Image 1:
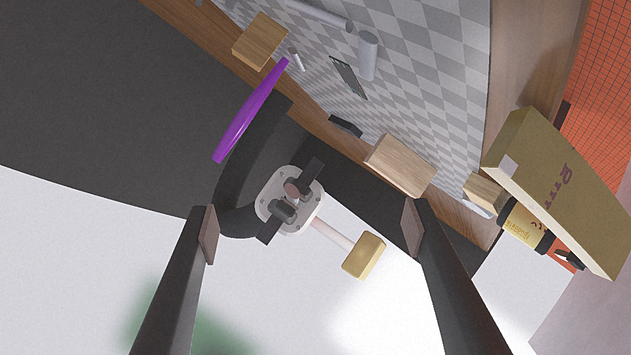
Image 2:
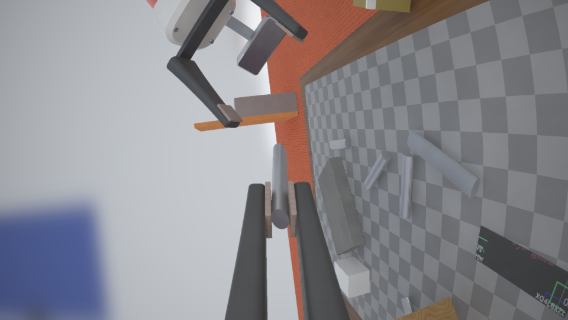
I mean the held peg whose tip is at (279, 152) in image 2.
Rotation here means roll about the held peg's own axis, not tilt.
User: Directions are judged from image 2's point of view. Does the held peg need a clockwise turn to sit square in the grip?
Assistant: Yes
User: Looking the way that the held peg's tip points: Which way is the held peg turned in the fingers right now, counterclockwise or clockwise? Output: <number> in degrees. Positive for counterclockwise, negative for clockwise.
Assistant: 12
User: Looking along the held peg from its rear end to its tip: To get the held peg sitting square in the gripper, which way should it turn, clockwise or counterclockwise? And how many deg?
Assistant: Clockwise, 12°
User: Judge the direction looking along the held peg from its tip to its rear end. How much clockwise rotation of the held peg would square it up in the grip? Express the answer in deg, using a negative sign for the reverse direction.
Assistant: -12
